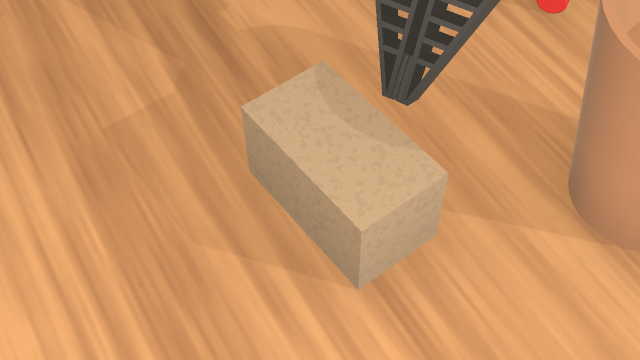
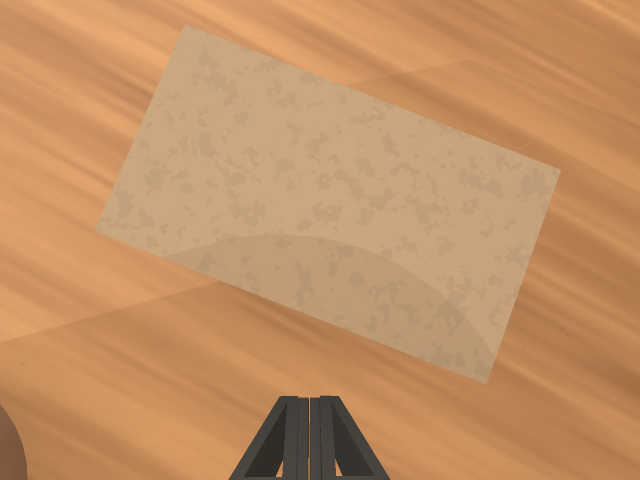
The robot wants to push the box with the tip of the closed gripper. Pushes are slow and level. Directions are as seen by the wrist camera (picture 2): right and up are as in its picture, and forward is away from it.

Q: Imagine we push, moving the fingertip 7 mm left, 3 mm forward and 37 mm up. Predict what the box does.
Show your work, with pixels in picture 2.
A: The push goes from [309, 418] to [279, 244].
In picture 2, it goes mostly up.
The center of mass is at [327, 215]. Projected to the push's height, it's at [328, 211].
The push's line passes left of the center of mass.
Pushing up, left of the center of mass, turns it clockwise.
Answer: It slides, and turns clockwise by about 10° (seen from above).
